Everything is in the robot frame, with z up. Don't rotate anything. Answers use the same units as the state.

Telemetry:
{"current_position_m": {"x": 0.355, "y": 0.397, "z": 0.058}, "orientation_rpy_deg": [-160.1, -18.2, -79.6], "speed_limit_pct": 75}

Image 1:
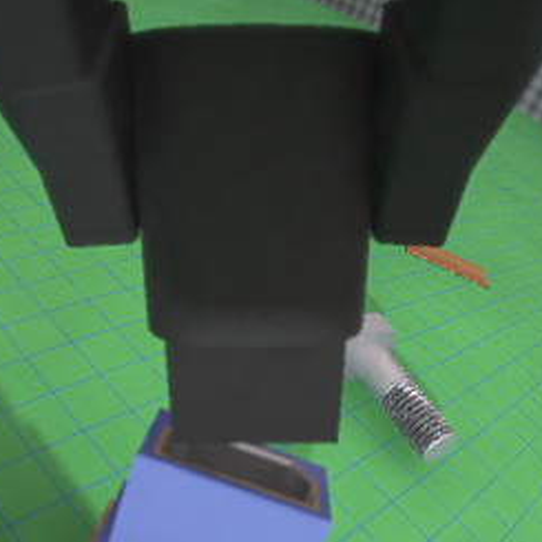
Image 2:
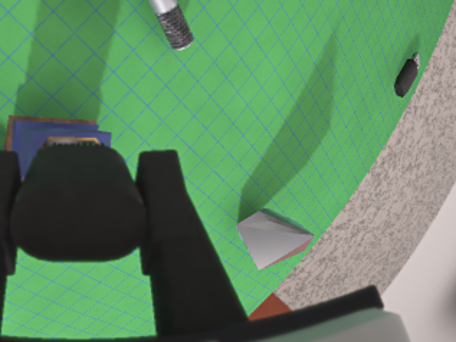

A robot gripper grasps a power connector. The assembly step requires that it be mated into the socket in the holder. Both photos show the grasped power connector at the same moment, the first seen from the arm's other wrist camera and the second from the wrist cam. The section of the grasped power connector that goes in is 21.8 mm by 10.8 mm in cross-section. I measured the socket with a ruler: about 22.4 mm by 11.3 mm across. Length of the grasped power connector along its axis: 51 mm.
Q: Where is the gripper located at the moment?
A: {"x": 0.355, "y": 0.397, "z": 0.058}

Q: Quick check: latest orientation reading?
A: [-160.1, -18.2, -79.6]
